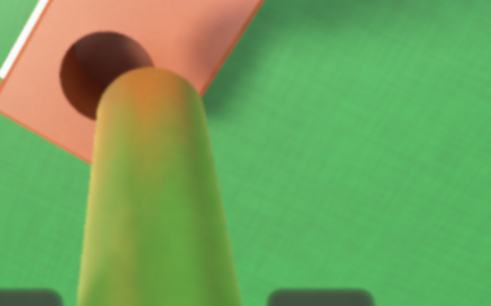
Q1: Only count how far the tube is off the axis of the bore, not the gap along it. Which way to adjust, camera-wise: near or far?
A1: Far.
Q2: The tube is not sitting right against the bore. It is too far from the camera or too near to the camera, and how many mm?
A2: Too near to the camera, by 3.1 mm.
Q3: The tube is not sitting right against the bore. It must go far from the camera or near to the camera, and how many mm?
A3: Far from the camera, by 3.1 mm.
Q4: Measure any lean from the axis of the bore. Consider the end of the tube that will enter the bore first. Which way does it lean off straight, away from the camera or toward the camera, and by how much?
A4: Away from the camera, 3°
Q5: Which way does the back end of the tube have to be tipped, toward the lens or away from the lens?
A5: Away from the lens
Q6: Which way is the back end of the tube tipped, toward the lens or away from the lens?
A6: Toward the lens
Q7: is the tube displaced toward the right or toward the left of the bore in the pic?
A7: toward the right
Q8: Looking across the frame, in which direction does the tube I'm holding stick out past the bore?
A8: To the right.
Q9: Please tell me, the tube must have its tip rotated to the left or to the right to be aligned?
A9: To the right.
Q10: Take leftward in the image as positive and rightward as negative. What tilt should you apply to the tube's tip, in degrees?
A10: -5°
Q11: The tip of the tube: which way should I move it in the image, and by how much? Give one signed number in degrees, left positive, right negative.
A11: -5°
